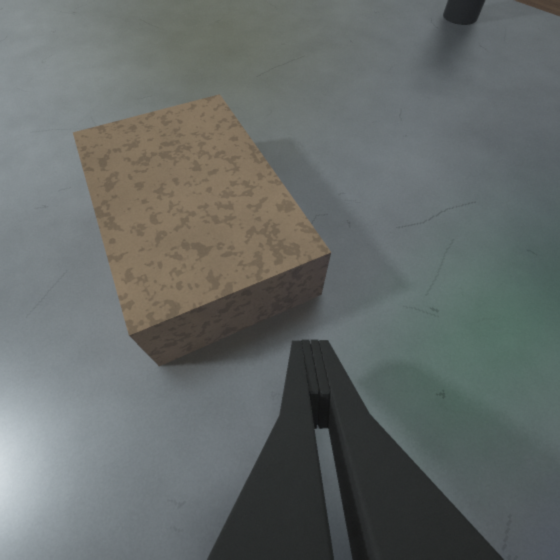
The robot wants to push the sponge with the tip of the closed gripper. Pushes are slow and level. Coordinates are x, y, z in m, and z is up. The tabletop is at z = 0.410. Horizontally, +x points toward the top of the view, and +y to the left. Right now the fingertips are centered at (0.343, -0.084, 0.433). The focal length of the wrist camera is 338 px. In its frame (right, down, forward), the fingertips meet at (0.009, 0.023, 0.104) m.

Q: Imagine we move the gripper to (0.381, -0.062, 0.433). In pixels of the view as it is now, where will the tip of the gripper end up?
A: (246, 255)

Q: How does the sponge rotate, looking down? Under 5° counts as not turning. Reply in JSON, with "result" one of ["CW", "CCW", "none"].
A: {"result": "none"}
